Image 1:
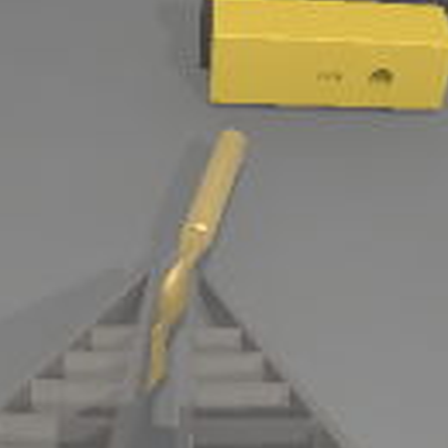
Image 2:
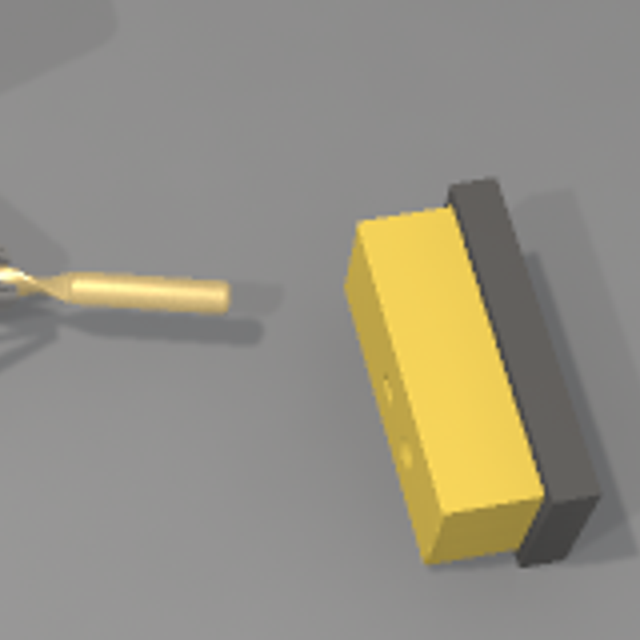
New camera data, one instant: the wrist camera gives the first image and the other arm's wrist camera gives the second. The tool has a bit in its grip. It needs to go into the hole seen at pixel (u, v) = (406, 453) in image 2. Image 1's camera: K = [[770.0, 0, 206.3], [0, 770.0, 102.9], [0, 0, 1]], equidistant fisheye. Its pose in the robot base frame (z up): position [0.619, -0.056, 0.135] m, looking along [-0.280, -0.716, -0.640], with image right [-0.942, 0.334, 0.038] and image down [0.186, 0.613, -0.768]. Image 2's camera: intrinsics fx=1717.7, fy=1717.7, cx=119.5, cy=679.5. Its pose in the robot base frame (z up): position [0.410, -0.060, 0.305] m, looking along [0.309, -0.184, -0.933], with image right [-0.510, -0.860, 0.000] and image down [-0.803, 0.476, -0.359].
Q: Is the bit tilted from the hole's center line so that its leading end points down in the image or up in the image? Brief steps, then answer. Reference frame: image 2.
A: Leading end at (229, 298)
30 mm back along its center line: (78, 288)
If it were straight, that would be at (80, 323)
The difference has a component of 36.4 px up in the image
At about 5.16 px/mm, that's 36.4 / 5.16 = 7.1 mm
Its rear end leans asin(7.1 / 30) = 14° that way, so its leading end points down in the image
Answer: down
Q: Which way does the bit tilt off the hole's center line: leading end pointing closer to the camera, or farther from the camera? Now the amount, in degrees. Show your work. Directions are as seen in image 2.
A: If it were straight, the bit would be seen about 80° from end-on
It's seen about 88° from end-on
Its rear end leans 88 - 80 = 8° farther from the camera, so its leading end points closer to the camera
Answer: 8° closer
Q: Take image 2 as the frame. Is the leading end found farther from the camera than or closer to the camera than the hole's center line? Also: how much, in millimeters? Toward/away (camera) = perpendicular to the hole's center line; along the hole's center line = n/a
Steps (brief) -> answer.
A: Image 2: leading end at (229, 298), hole at (406, 453)
Image 1: leading end at (233, 138), hole at (380, 79)
Let g be the gap along the axis, d the offset away from image 2's camera, and s the offset downward in image 2
s ≈ -35.3 mm
In image 2 it looks 29.4 mm out along the axis: 0.97 g + 0.25 d + 0.01 s = 29.4
In image 1 it looks -36.6 mm across the axis (right is positive): -0.79 d + 0.61 s = -36.6
Solving: g = 25.8 mm, d = 19.1 mm
Answer: 19.1 mm farther
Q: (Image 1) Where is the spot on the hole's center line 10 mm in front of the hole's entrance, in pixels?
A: (387, 103)
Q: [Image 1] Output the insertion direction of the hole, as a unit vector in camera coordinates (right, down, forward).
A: [0.00, -0.64, 0.77]
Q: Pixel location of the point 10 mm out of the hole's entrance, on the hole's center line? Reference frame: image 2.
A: (355, 462)
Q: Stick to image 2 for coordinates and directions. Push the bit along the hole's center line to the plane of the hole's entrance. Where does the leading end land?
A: (356, 276)
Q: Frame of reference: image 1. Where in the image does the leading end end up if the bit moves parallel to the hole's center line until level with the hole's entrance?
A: (231, 71)
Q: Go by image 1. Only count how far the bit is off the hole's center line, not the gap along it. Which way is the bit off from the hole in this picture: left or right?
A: left
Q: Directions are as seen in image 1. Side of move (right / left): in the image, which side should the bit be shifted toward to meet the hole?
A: Right
